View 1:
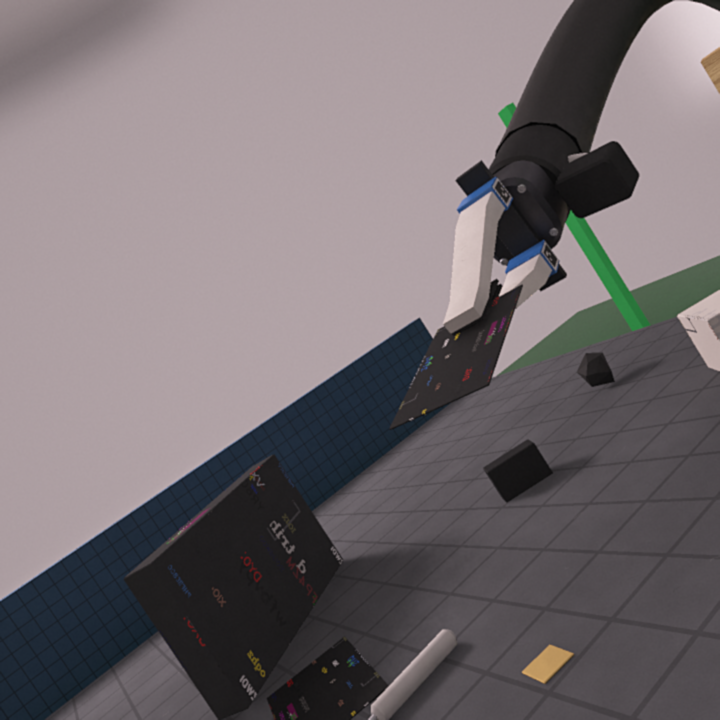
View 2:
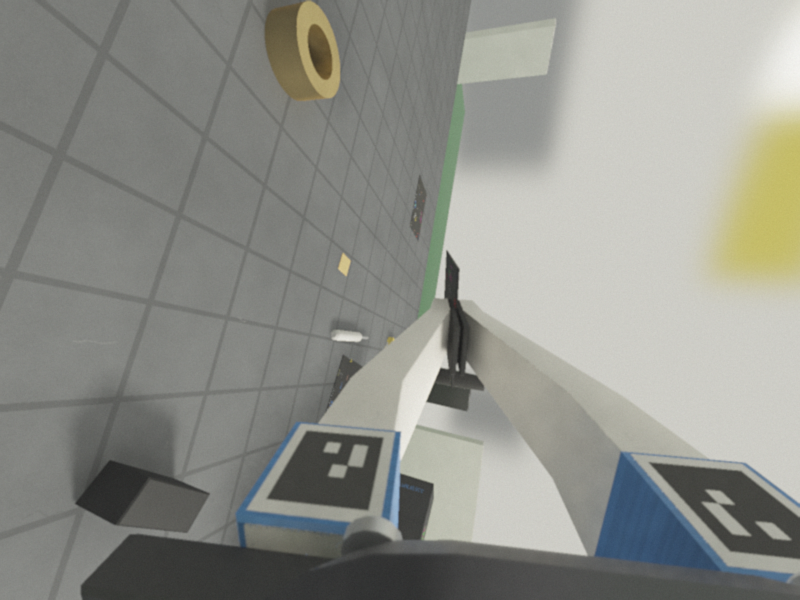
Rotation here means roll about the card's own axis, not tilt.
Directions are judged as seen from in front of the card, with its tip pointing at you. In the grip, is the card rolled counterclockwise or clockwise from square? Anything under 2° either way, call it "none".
none
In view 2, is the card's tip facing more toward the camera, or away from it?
away
